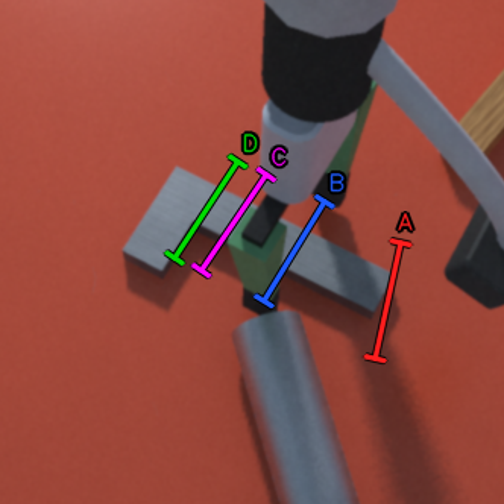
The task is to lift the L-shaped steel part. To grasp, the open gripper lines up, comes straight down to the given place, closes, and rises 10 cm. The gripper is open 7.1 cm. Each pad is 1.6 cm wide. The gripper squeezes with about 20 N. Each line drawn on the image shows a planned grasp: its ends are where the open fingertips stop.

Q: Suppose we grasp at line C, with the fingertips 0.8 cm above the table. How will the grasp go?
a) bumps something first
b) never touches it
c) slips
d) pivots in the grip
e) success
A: e
